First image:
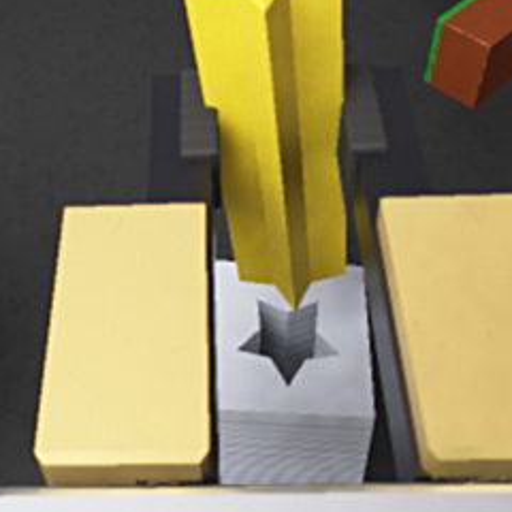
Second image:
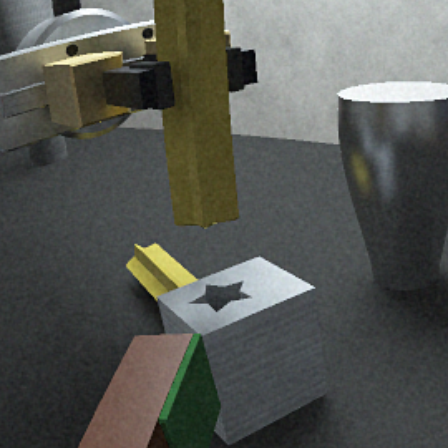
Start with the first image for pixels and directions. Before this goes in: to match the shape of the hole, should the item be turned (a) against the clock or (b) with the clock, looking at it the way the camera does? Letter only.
b
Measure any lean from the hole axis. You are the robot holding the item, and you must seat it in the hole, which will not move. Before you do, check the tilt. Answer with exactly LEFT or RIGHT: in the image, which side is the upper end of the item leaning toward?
LEFT
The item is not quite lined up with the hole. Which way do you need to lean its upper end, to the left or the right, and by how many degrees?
To the right, 4°
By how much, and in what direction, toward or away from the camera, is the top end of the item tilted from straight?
4° toward the camera
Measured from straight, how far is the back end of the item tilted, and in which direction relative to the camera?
4°, toward the camera
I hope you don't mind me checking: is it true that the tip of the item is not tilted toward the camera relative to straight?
Yes
